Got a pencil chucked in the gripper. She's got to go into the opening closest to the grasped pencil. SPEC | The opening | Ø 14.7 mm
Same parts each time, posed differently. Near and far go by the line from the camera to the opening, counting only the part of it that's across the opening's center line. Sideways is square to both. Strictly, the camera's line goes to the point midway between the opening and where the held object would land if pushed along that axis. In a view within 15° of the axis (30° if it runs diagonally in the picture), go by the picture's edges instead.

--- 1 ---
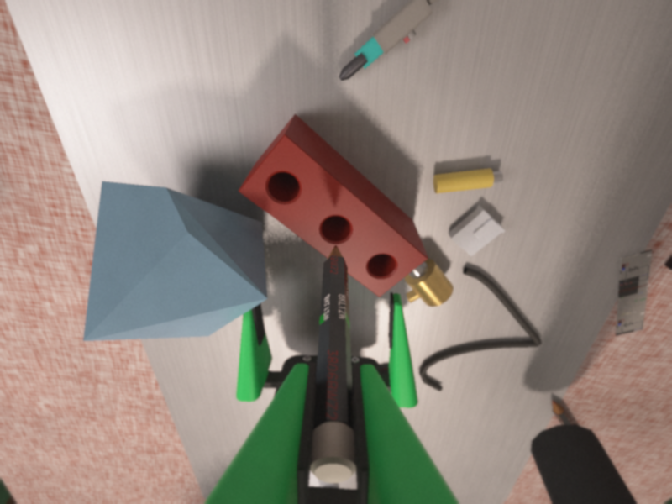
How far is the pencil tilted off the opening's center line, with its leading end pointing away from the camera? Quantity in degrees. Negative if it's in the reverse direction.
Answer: 0
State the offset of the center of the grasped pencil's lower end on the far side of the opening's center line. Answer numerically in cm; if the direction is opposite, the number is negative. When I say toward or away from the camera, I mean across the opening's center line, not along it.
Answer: 0.00
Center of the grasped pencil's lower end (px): (335, 246)
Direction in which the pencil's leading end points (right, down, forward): [0.01, -0.53, 0.85]

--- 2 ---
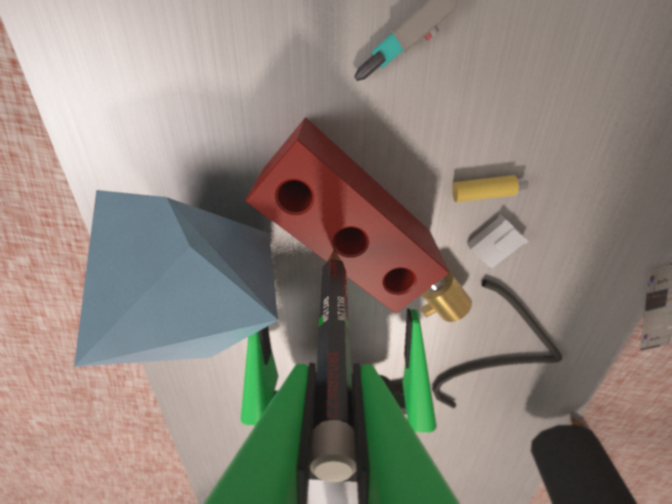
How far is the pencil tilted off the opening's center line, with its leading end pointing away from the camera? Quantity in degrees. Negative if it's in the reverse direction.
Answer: 1
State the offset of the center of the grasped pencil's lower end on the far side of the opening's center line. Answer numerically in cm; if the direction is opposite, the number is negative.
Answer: 0.39
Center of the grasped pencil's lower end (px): (334, 250)
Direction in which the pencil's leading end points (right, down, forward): [0.00, -0.51, 0.86]

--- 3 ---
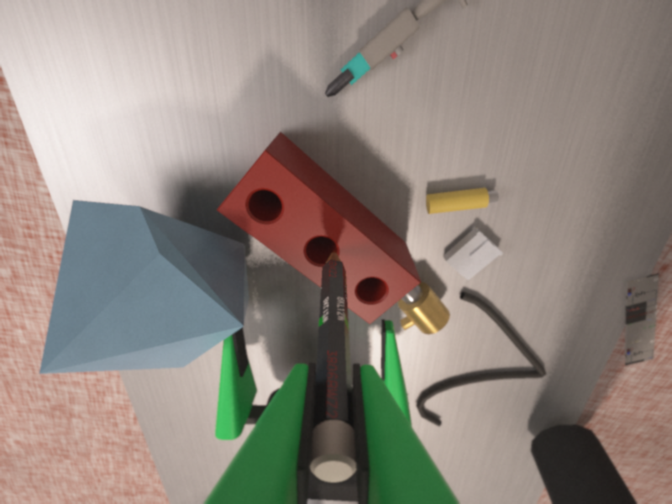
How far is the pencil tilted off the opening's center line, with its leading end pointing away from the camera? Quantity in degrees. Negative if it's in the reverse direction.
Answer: -2
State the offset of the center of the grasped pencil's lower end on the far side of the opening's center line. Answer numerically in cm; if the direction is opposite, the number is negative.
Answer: -0.05
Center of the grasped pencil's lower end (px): (334, 251)
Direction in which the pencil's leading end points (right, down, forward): [0.00, -0.50, 0.87]

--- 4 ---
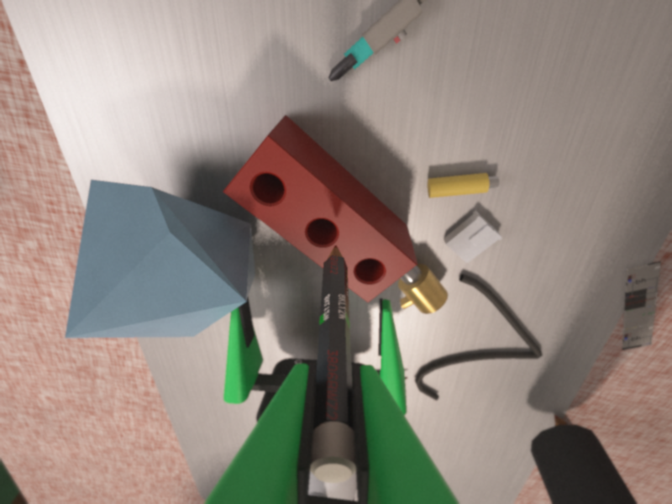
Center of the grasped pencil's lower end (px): (335, 246)
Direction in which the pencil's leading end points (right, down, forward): [0.01, -0.53, 0.85]

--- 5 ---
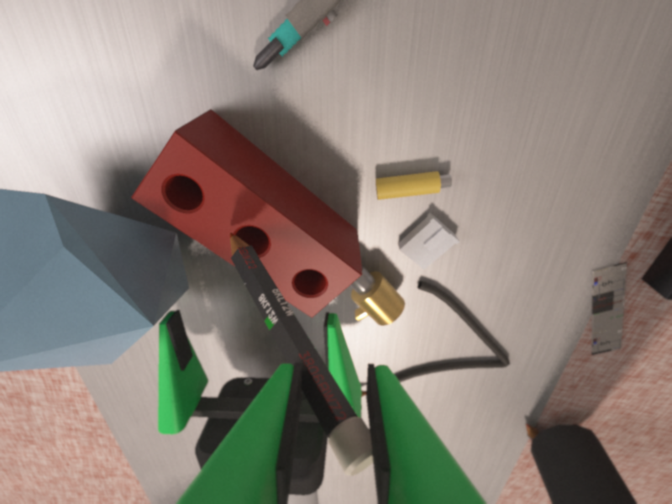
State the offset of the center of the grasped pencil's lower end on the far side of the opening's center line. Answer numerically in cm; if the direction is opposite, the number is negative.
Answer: -0.18
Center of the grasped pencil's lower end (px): (230, 233)
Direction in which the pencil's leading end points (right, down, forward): [-0.51, -0.60, 0.62]
